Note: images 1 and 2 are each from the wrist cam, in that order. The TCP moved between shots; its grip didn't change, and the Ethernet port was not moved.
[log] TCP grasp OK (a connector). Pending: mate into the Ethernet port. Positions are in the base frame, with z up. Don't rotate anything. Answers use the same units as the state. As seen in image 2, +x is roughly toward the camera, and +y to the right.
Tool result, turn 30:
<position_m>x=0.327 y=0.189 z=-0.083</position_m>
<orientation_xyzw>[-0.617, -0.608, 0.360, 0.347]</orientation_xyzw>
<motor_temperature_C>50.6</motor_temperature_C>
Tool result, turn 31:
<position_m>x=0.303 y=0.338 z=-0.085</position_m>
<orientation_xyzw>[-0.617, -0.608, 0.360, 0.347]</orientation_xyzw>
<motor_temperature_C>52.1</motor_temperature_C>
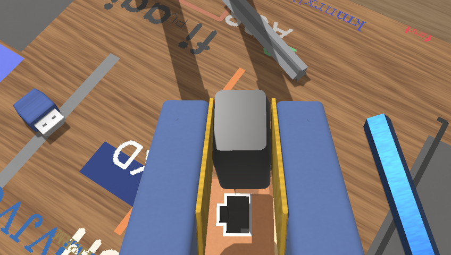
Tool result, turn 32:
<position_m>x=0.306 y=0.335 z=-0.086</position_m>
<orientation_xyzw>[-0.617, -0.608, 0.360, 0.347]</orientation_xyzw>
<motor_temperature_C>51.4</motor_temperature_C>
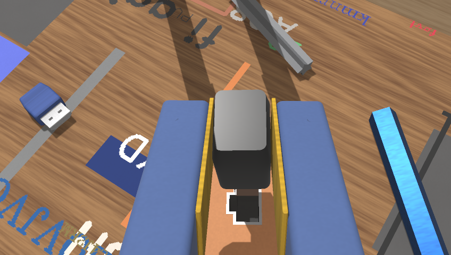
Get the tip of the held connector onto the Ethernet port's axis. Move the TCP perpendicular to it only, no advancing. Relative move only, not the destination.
x=0.003 y=0.000 z=0.000

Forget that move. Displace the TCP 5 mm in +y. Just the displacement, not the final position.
x=0.000 y=0.005 z=0.000
